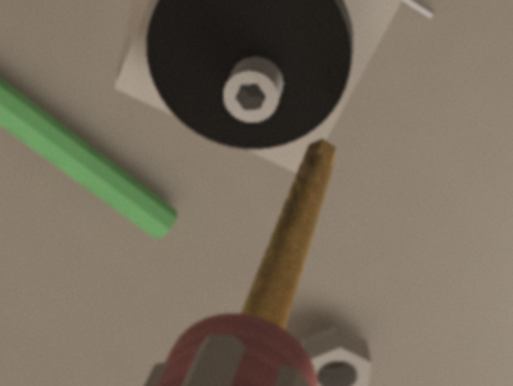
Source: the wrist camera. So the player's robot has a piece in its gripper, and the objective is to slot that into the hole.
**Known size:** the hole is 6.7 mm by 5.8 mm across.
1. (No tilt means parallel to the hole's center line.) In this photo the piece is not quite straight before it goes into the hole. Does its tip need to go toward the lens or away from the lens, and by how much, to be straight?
Toward the lens, 6°
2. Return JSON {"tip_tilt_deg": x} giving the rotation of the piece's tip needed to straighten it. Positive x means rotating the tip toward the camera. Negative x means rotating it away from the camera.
{"tip_tilt_deg": 6}
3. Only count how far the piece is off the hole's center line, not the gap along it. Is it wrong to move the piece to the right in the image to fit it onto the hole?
Yes
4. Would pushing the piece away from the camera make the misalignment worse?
Yes
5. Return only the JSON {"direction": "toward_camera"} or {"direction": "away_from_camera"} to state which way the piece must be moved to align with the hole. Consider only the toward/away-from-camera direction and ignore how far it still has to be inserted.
{"direction": "toward_camera"}
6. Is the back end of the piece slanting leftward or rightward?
It slants leftward.
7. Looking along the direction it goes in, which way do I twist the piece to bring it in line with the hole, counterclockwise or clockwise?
Twist it 22° clockwise.
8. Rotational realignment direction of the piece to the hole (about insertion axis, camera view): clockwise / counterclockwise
clockwise
